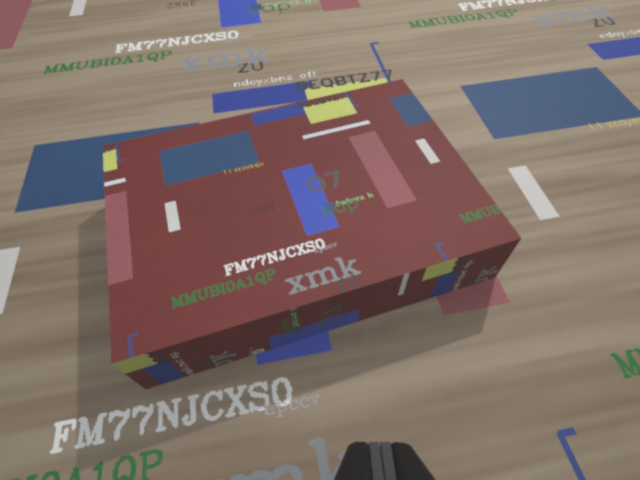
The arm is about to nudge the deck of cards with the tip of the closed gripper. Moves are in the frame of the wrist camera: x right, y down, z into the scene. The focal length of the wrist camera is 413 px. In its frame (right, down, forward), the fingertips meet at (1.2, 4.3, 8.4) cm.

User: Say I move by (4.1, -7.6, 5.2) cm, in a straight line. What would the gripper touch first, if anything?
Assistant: The deck of cards

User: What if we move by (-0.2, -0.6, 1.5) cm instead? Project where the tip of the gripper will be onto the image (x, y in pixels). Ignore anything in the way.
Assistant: (362, 394)
